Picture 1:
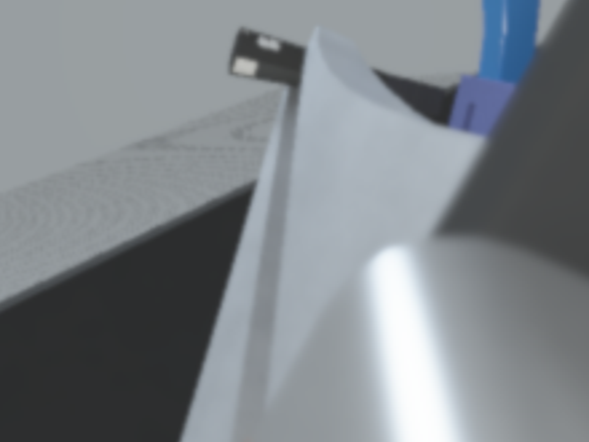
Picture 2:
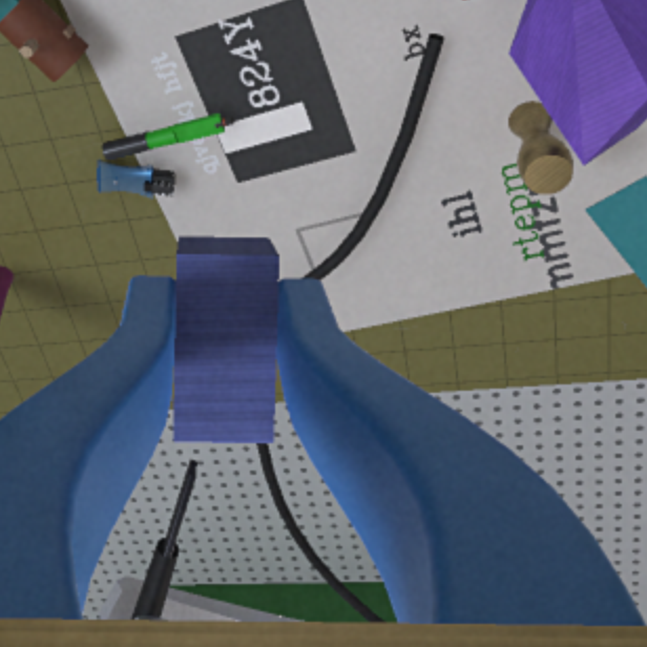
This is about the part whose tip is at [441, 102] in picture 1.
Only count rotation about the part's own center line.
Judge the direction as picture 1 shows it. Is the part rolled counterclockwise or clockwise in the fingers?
Counterclockwise
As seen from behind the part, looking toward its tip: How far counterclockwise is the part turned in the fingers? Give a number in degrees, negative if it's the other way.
21.3
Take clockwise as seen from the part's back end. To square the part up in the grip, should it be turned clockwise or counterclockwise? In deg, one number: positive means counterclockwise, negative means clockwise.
-21.3
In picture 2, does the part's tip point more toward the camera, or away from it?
Toward
